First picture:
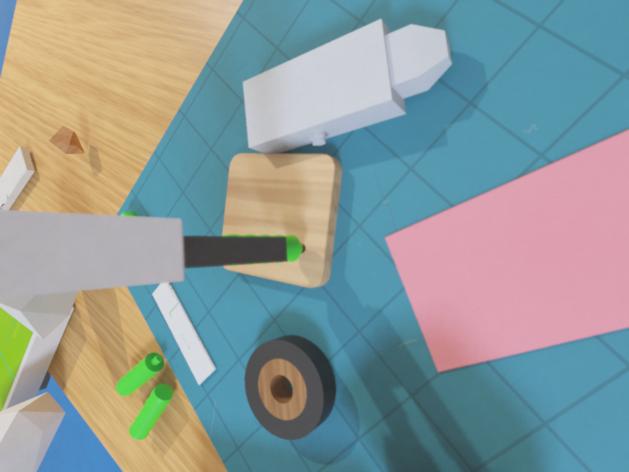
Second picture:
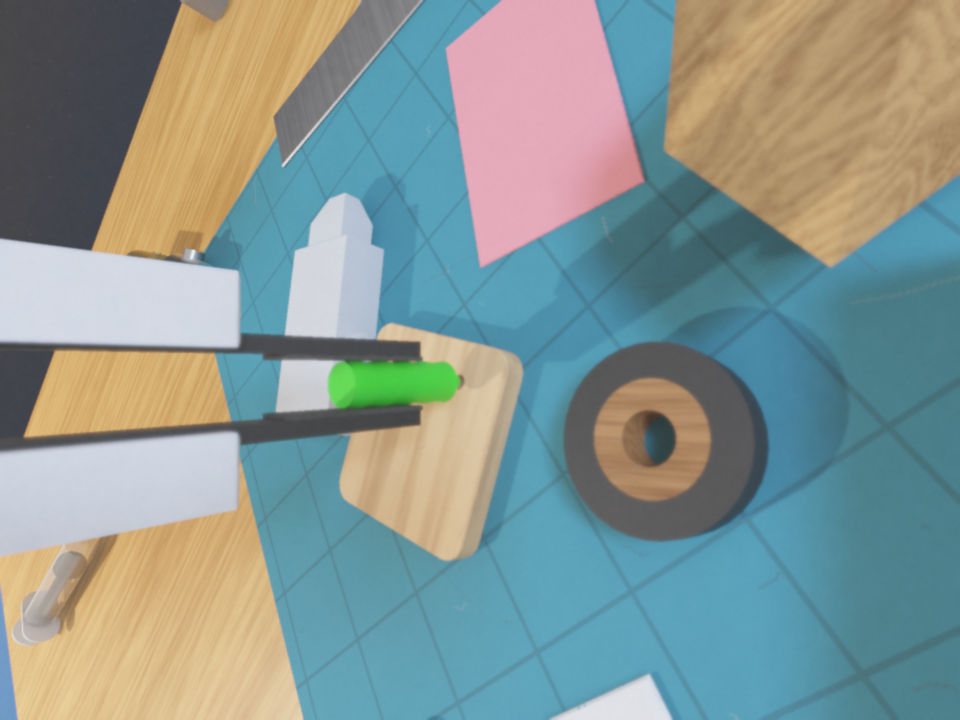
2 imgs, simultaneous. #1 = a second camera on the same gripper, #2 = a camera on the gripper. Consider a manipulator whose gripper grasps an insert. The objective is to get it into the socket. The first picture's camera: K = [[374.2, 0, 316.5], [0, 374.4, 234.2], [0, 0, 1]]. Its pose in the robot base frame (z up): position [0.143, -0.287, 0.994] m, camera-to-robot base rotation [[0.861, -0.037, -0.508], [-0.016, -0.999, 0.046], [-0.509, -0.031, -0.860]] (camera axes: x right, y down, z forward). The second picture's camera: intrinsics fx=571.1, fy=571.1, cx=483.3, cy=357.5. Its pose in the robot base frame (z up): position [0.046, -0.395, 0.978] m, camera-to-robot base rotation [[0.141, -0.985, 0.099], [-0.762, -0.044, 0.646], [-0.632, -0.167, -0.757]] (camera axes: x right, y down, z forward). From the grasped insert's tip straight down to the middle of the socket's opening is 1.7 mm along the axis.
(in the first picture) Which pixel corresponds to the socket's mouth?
[301, 248]
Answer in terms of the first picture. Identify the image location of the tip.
[299, 248]
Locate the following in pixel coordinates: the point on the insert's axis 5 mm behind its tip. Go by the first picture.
[291, 248]
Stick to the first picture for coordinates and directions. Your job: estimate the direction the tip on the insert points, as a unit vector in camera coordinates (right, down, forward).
[0.64, 0.01, 0.77]
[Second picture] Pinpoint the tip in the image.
[454, 381]
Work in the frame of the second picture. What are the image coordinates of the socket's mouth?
[458, 382]
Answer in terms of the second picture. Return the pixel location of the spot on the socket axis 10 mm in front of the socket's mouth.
[434, 377]
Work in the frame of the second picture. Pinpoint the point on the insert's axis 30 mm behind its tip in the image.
[371, 384]
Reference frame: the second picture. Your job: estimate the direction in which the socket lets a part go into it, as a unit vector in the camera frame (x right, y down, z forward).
[0.63, 0.17, 0.76]
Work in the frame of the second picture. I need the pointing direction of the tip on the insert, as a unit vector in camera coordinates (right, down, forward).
[0.64, 0.01, 0.77]
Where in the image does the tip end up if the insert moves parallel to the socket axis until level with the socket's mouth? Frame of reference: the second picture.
[458, 382]
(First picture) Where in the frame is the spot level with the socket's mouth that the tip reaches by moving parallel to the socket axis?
[301, 248]
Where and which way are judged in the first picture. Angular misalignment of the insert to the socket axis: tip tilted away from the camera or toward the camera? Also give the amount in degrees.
Toward, 9°
